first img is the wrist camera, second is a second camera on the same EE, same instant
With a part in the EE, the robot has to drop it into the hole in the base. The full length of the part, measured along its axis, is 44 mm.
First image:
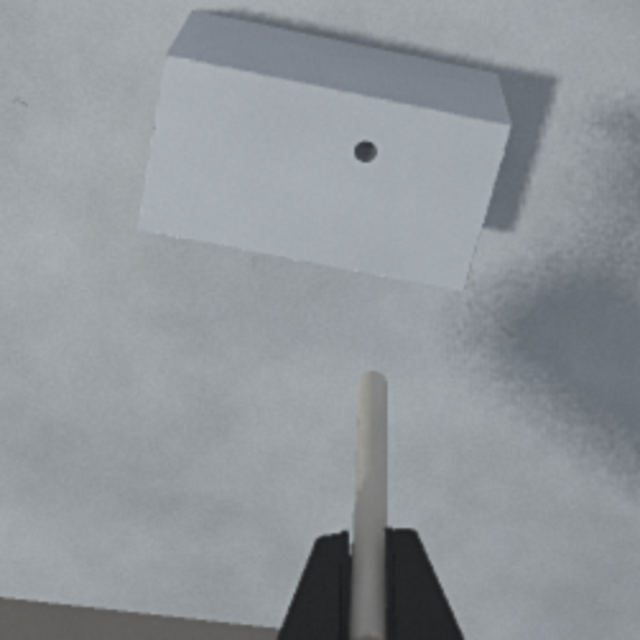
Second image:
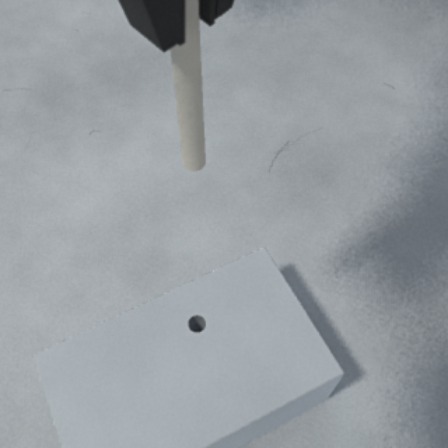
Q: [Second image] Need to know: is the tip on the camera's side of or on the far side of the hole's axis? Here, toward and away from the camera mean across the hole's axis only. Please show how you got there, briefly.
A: The second image: tip at (194, 163), hole at (196, 323)
The first image: tip at (373, 381), hole at (365, 151)
Let g be the gap along the axis, d the offset away from the second image's camera, and s the offset to the right in the second image
s ≈ 2.3 mm
In the second image it looks 26.5 mm out along the axis: 0.33 g + 0.94 d - 0.02 s = 26.5
In the first image it looks 32.8 mm out along the axis: 0.43 g - 0.77 d + 0.47 s = 32.8
Solving: g = 76.3 mm, d = 1.4 mm
=> far side
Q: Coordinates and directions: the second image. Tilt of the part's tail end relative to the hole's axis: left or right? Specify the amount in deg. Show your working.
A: Tip at (194, 163)
20 mm back along its center line: (187, 80)
If it were straight, that would be at (188, 81)
The difference has a component of 0.6 px left
At about 7.09 px/mm, that's 0.6 / 7.09 = 0.1 mm
Its tail end leans asin(0.1 / 20) = 0° that way
=> 0°
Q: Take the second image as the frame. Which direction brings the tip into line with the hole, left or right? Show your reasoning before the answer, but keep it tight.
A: Tip at (194, 163), hole at (196, 323)
Gap along the axis ≈ 76.0 mm
Pushed straight in, it lands at (204, 318)
Its miss has a component of 8.1 px right
Scale that way ≈ 3.56 px/mm
Offset = 8.1 / 3.56 = 2.3 mm
=> left
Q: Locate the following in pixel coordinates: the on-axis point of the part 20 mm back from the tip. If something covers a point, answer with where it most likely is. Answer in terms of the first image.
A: (371, 482)
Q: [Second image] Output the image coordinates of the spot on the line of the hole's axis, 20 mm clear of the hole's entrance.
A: (194, 296)
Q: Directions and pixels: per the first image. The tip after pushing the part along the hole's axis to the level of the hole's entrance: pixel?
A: (377, 152)
